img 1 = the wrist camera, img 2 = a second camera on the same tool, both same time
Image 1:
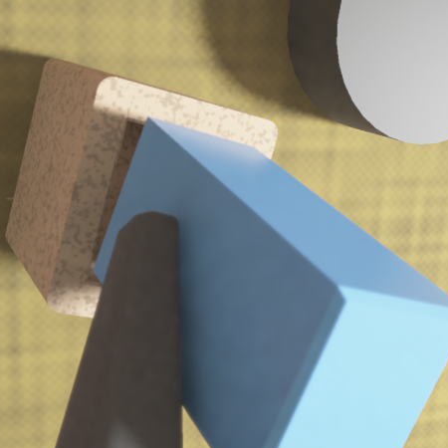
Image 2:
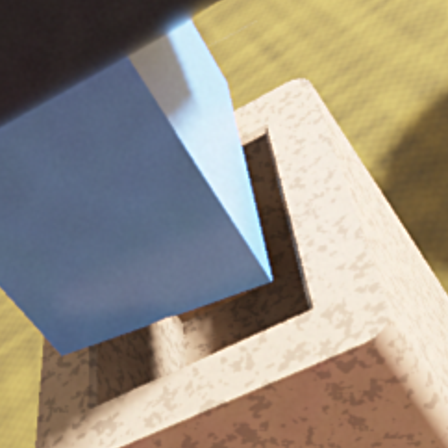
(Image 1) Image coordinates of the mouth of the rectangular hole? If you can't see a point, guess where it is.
(165, 214)
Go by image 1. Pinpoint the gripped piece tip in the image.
(171, 205)
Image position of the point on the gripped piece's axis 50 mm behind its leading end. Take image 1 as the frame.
(335, 379)
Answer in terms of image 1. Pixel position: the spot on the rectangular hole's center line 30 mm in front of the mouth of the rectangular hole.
(238, 266)
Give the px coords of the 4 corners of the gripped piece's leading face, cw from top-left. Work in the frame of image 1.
(149, 122), (243, 149), (191, 279), (98, 262)
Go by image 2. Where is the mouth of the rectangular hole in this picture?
(184, 255)
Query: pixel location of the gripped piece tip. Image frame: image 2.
(154, 216)
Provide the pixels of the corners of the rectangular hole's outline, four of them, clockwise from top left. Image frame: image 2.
(96, 217), (262, 129), (306, 307), (93, 403)
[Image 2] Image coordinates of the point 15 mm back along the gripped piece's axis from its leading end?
(75, 105)
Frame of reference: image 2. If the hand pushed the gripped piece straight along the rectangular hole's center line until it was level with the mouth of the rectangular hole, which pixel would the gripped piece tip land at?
(175, 243)
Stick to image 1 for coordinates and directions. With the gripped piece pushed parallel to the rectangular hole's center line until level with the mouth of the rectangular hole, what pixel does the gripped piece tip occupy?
(164, 200)
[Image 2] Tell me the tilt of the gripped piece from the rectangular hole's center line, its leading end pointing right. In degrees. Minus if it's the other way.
-2
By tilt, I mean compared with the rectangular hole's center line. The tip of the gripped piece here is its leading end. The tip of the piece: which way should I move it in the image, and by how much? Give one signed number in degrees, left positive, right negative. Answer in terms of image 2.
-2°
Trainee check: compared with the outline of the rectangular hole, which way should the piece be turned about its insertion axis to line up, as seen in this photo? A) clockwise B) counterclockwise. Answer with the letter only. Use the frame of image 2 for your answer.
B
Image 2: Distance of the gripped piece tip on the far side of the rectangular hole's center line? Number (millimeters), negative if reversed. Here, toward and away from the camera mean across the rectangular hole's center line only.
2.4
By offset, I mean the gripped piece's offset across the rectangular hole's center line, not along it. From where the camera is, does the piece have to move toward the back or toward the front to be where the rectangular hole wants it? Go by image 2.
front
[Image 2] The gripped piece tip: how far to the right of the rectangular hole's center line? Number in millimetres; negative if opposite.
0.0
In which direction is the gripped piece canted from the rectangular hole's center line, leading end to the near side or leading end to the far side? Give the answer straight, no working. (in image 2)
Far side
